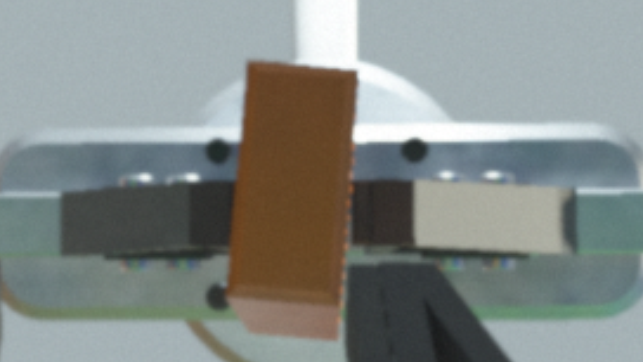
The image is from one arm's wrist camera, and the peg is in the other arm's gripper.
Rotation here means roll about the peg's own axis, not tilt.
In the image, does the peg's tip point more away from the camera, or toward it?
toward
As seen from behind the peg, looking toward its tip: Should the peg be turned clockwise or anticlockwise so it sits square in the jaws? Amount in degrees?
5.1° clockwise
